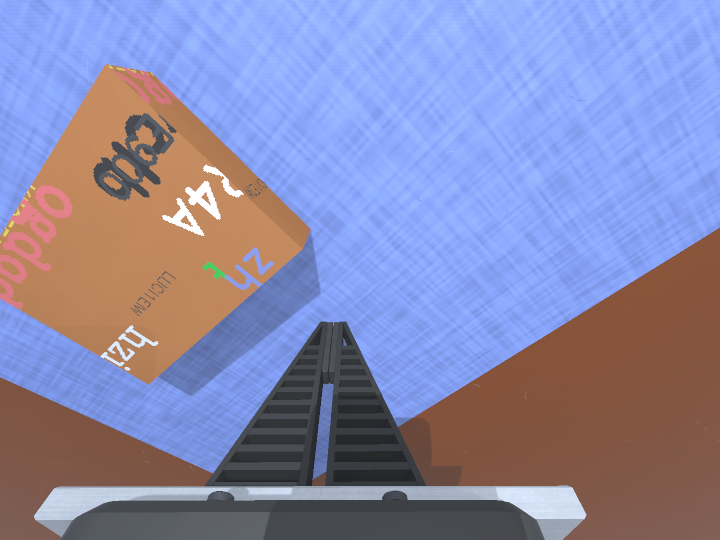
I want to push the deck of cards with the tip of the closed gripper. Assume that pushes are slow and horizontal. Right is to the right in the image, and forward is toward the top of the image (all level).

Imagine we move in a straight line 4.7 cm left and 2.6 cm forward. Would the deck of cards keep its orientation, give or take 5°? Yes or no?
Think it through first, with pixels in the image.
The push goes from (333, 328) to (197, 270).
In the image, it goes mostly left.
The center of mass is at (149, 254).
The push's line passes through the center of mass.
Pushing left, through the center of mass, slides it with almost no turn.
Answer: Yes

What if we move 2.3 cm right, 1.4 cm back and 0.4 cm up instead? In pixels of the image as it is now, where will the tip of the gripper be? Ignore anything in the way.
(391, 363)

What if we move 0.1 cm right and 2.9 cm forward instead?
(333, 262)

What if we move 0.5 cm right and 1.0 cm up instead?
(344, 345)

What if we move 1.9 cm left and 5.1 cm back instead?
(297, 414)
